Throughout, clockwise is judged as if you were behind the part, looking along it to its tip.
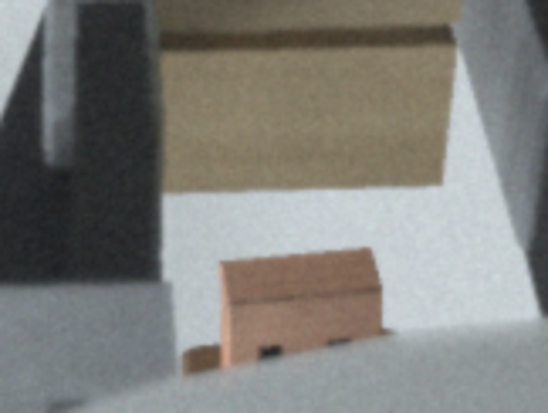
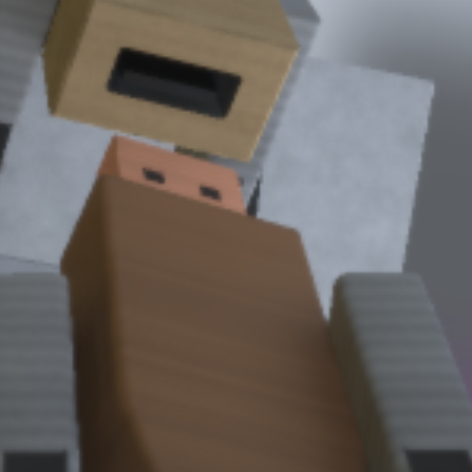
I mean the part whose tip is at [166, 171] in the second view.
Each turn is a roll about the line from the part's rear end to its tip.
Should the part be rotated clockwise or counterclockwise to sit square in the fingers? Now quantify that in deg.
19 deg counterclockwise

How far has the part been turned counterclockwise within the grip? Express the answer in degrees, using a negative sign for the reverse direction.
-19

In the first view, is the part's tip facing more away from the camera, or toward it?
toward
